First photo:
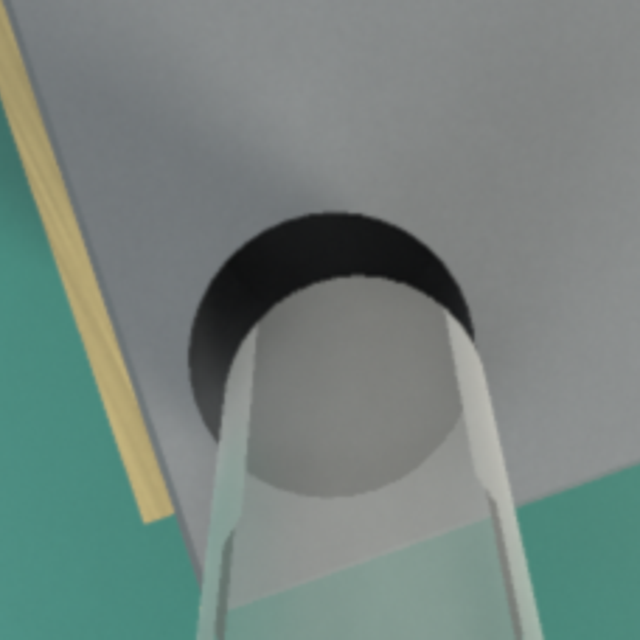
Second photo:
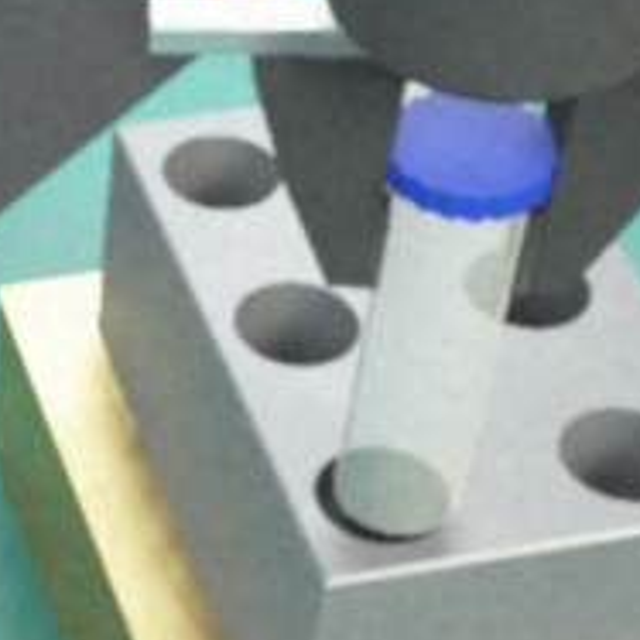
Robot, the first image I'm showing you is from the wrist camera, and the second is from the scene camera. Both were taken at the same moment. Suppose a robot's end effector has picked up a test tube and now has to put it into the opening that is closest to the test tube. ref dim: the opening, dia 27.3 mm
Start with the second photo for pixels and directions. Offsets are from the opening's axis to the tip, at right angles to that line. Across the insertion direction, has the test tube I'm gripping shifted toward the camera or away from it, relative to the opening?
It has shifted toward the camera.
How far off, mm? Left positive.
-2.7 mm
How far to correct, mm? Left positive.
2.7 mm
